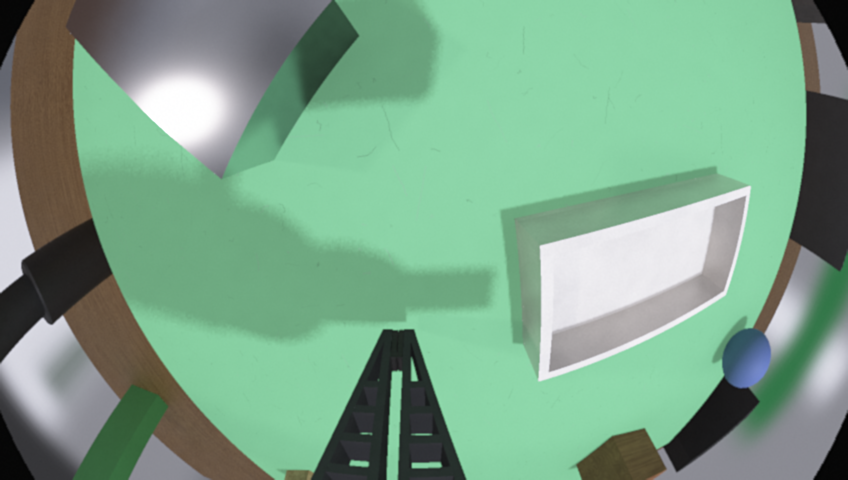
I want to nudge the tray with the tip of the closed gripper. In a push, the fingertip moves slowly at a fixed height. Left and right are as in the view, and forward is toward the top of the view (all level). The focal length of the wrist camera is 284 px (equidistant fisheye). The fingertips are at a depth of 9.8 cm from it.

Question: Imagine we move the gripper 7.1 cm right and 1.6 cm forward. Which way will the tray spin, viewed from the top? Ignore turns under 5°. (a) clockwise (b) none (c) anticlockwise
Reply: b
